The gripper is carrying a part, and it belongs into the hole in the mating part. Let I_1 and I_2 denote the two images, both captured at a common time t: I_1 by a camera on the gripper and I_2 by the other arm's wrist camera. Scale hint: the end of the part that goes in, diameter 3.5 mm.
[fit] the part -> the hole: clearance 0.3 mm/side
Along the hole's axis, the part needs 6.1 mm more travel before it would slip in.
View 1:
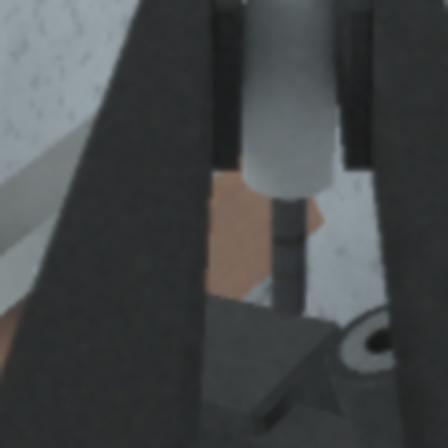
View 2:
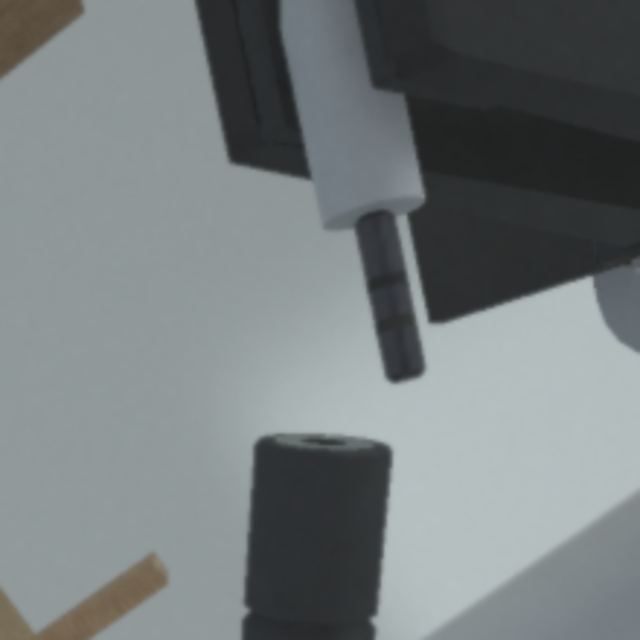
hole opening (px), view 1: (384, 340)
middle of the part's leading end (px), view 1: (288, 312)
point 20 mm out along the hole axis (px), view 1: (314, 157)
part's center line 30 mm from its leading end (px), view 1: (289, 14)
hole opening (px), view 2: (323, 442)
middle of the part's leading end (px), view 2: (407, 380)
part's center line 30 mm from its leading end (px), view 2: (333, 21)
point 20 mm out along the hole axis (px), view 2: (343, 204)
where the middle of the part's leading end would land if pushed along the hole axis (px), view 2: (400, 452)
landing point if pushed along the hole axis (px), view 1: (309, 366)
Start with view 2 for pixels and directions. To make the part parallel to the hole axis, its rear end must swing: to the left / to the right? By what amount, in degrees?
right, 16.7 deg
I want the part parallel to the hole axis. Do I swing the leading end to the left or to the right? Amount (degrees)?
left, 16.7 deg
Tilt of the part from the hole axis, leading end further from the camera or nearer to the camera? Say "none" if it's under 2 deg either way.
nearer
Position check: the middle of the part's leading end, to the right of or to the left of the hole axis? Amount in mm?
right, 6.6 mm
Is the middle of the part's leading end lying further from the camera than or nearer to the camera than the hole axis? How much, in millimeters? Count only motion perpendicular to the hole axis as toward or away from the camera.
nearer, 3.7 mm
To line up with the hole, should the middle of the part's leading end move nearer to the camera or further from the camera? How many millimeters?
further, 3.7 mm
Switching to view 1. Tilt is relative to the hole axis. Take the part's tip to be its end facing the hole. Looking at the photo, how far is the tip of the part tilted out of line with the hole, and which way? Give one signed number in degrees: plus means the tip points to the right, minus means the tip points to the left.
-19.4°
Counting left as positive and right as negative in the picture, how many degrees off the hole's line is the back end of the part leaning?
-19.4°
